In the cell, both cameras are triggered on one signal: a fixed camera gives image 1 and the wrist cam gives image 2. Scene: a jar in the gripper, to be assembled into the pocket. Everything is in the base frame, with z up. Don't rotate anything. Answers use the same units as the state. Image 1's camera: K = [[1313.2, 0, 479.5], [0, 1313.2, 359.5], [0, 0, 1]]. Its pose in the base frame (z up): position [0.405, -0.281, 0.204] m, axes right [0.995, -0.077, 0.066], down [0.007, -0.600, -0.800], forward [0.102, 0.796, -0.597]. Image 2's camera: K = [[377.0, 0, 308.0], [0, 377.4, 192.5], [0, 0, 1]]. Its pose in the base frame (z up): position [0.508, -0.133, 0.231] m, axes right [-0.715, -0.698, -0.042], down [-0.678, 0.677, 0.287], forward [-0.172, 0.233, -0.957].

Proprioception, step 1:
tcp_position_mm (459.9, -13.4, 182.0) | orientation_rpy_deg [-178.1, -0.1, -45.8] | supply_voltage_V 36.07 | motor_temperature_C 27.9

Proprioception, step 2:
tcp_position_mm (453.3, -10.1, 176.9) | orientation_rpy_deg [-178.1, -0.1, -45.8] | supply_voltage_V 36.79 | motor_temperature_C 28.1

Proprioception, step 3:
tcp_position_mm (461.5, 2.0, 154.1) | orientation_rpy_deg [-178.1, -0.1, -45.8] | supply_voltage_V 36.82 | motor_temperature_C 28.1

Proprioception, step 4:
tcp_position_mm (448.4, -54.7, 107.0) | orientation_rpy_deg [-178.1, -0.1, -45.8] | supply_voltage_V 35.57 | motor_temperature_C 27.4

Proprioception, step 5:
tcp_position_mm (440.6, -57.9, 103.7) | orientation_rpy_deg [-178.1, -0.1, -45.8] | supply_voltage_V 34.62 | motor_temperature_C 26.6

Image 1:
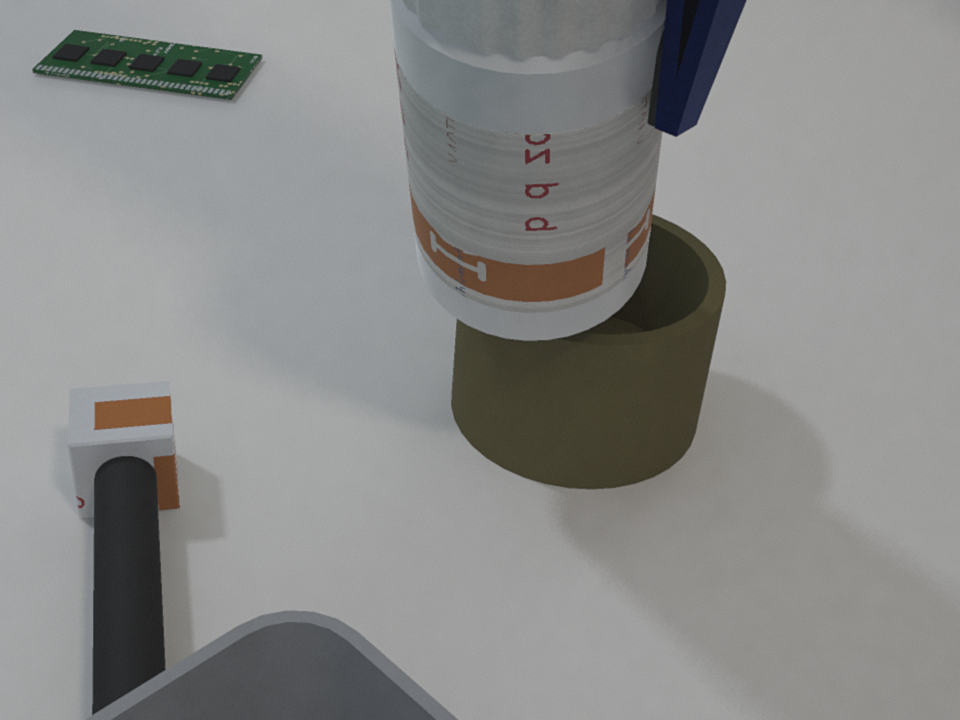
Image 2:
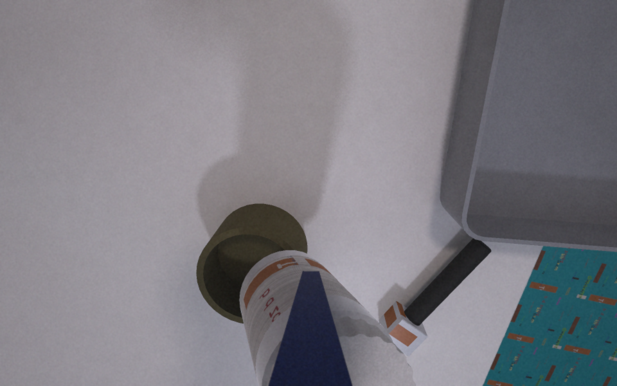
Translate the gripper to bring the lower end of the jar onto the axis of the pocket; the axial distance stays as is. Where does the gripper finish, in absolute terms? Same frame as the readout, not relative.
(457.6, -44.4, 103.7)
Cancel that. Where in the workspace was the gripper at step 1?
(459.9, -13.4, 182.0)
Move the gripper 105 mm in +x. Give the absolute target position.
(545.6, -57.9, 103.7)
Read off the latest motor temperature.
26.6 C
